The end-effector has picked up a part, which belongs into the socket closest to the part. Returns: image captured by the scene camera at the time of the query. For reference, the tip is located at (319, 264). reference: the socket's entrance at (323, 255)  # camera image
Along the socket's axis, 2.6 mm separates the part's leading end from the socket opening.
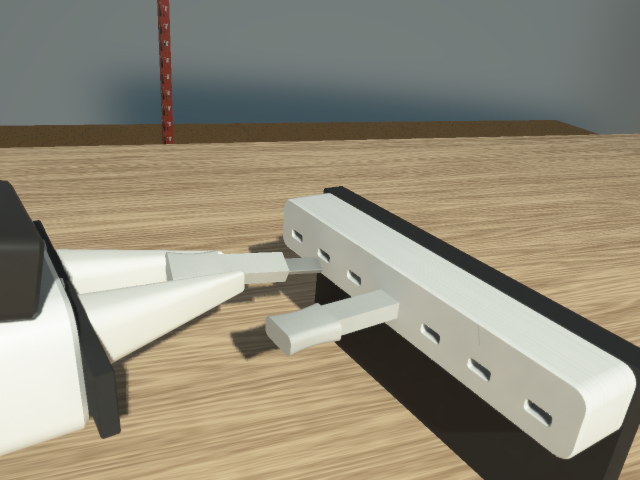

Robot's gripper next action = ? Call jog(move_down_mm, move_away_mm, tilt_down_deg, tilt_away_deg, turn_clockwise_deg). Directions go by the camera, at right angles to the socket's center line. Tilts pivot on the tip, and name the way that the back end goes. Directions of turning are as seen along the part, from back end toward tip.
jog(-3.9, -1.5, 9, -5, -22)

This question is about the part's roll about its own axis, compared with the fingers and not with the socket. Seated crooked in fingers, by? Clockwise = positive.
+22.7°
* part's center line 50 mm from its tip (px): (214, 270)
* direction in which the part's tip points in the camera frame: [0.90, -0.02, 0.44]
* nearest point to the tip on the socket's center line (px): (319, 256)
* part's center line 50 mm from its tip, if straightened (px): (220, 287)
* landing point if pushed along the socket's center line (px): (323, 263)
